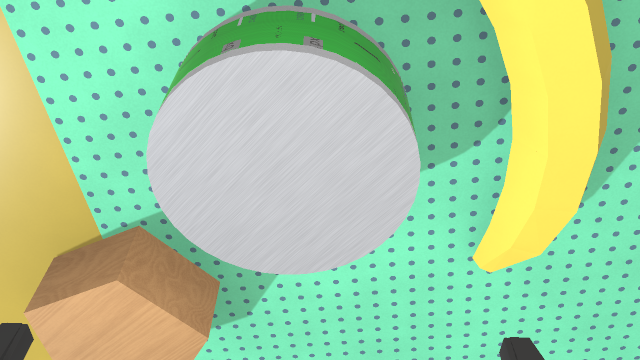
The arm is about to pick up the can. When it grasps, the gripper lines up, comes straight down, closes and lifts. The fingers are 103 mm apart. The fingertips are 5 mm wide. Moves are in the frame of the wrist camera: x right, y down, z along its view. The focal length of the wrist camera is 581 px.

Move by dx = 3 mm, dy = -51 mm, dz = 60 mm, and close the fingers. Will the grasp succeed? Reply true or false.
true
